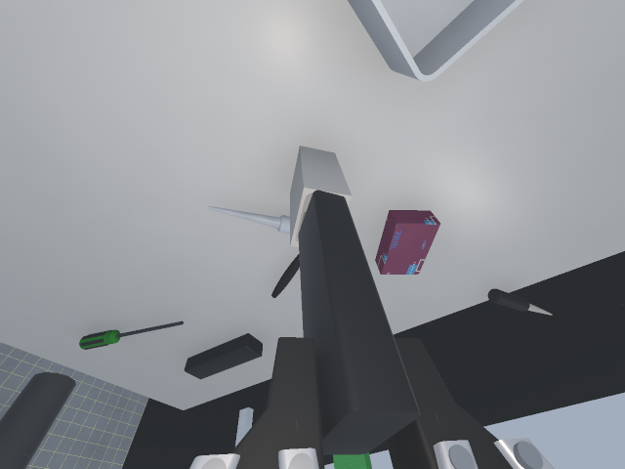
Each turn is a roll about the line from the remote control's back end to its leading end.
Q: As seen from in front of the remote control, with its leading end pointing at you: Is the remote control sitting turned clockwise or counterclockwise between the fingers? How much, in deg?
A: counterclockwise, 10°

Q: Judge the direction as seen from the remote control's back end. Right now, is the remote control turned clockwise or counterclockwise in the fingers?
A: clockwise

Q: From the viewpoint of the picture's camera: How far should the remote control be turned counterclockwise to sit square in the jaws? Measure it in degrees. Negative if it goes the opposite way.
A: 10

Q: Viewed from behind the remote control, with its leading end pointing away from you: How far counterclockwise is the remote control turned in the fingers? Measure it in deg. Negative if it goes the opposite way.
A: -10
